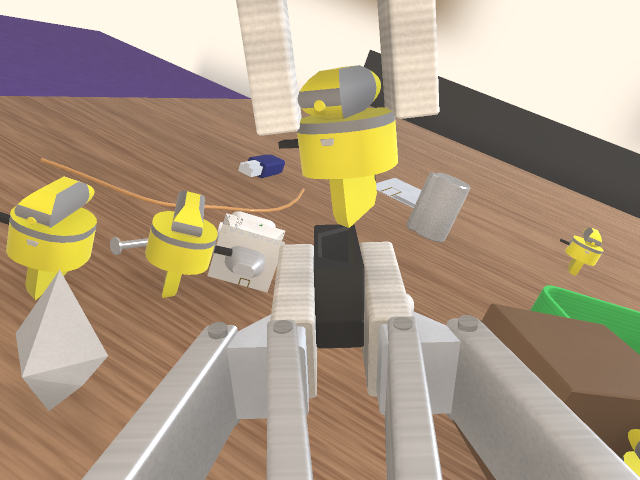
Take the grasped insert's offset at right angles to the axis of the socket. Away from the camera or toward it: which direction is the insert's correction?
Toward the camera.

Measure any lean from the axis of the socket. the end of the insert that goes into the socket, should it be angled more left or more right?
left

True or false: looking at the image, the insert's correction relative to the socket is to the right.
False

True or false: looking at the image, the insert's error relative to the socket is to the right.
True
